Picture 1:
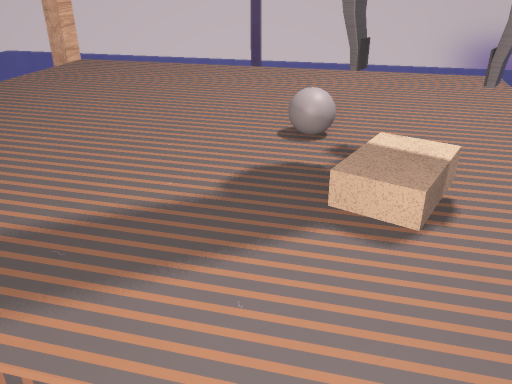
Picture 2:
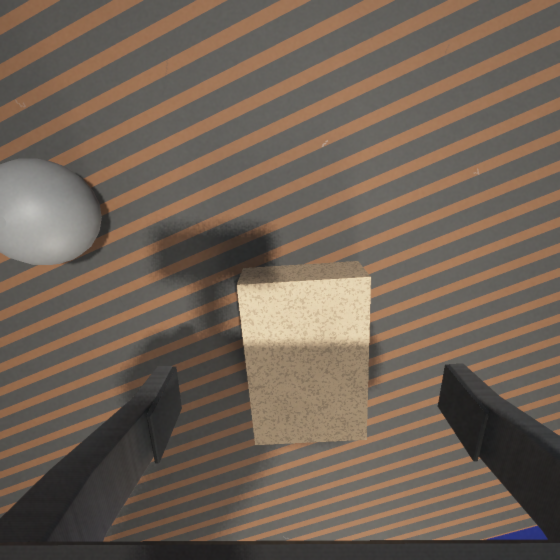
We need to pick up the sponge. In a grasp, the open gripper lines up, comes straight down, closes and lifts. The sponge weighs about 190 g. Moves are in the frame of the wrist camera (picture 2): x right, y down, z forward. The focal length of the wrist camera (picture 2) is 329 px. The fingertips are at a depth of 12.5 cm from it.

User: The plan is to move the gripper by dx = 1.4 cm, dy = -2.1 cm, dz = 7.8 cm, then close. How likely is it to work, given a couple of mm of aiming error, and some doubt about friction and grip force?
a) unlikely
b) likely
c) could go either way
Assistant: b

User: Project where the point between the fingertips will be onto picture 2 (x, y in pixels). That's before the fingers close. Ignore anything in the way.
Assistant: (320, 311)

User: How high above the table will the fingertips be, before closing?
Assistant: 0.8 cm

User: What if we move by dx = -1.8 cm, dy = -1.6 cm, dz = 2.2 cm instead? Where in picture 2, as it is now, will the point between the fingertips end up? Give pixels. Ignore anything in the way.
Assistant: (264, 335)

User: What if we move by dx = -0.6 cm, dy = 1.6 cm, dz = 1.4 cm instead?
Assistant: (292, 412)

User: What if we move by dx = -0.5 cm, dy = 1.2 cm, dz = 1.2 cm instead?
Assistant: (296, 405)

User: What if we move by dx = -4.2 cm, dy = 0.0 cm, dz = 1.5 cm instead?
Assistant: (208, 375)

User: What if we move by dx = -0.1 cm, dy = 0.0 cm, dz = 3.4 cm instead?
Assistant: (300, 364)

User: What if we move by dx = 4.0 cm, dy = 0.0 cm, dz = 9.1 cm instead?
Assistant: (357, 341)

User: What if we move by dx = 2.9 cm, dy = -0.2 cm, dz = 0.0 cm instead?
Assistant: (386, 380)

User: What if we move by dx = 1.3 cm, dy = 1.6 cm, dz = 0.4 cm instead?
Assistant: (341, 423)
